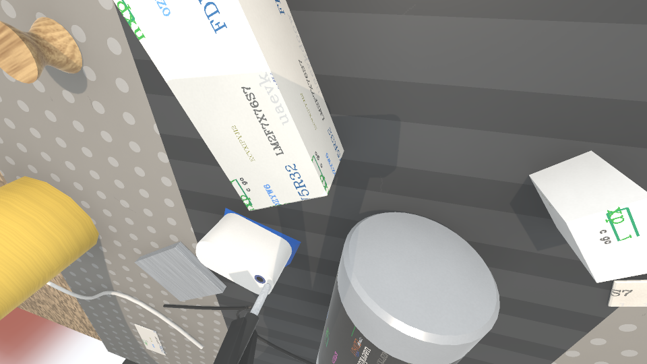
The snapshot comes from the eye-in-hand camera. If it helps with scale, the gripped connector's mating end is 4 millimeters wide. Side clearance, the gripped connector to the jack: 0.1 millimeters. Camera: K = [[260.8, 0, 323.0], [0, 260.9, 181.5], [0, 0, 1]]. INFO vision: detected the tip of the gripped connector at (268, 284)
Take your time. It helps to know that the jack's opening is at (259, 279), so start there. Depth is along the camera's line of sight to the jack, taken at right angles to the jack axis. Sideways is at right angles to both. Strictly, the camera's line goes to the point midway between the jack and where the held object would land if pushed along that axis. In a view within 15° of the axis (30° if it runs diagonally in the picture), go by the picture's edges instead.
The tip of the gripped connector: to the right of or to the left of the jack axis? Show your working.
Leading end at (268, 284), jack at (259, 279)
Gap along the axis ≈ 3.7 mm
Pushed straight in, it lands at (271, 279)
Its miss has a component of 10.0 px to the right
Scale that way ≈ 1.78 px/mm
Offset = 10.0 / 1.78 = 5.6 mm
=> right
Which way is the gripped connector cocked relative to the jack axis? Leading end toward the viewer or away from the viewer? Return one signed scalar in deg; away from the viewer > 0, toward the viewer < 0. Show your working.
Leading end at (268, 284)
20 mm back along its center line: (250, 320)
If it were straight, that would be at (249, 319)
The difference has a component of 0.6 px away from the viewer
At about 0.94 px/mm, that's 0.6 / 0.94 = 0.6 mm
Its tail end leans asin(0.6 / 20) = 2° that way, so its leading end points toward the viewer
=> -2
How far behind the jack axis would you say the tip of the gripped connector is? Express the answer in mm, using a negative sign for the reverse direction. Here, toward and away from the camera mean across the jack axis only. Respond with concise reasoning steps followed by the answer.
Leading end at (268, 284), jack at (259, 279)
Gap along the axis ≈ 3.7 mm
Pushed straight in, it lands at (271, 279)
Its miss has a component of 5.8 px toward the viewer
Scale that way ≈ 0.98 px/mm
Offset = 5.8 / 0.98 = 5.9 mm
=> -5.9
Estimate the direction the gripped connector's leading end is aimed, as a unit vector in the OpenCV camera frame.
[0.27, -0.56, 0.79]
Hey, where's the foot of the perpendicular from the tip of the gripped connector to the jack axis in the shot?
(256, 284)
